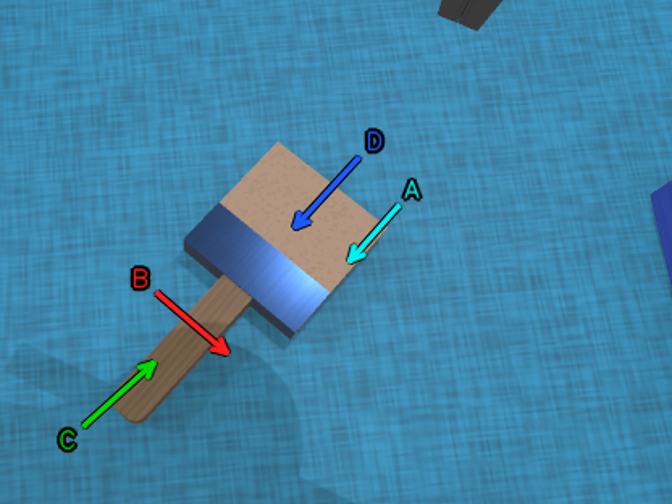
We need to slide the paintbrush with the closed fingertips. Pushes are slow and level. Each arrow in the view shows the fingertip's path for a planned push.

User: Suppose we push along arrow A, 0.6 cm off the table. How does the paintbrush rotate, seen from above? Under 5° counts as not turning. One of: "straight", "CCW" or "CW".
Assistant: CW
